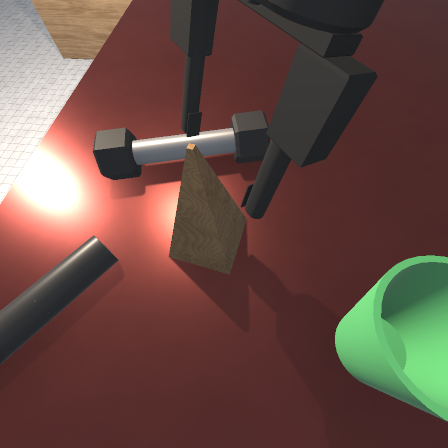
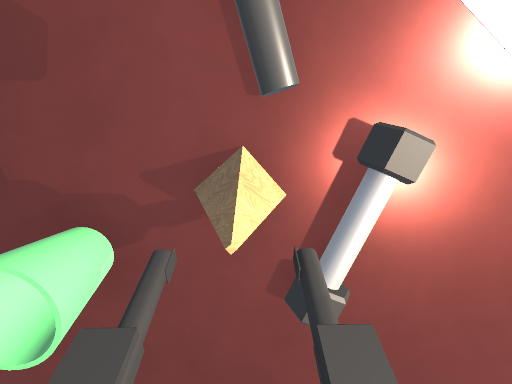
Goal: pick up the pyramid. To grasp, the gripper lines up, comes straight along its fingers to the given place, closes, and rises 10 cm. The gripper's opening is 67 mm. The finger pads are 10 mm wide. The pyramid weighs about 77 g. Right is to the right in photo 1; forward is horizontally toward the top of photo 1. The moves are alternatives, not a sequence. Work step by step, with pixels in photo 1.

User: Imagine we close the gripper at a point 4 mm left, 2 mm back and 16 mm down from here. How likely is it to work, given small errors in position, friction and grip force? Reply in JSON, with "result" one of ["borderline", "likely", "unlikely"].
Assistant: Open fingertips: (191, 155) and (240, 221)
Their height above the table: 70 mm
Way in: clear.
The fingers overlap it by 17 mm from their tips.
They meet a corner or a slope.
That's too steep for friction to hold.
Answer: {"result": "unlikely"}

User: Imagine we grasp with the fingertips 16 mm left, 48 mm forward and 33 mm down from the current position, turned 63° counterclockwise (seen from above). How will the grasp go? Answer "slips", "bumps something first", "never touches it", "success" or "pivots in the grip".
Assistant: Open fingertips: (162, 153) and (241, 146)
Their height above the table: 53 mm
Way in: clear.
Between the pads: nothing. They close 35 mm to the side of it.
Answer: never touches it
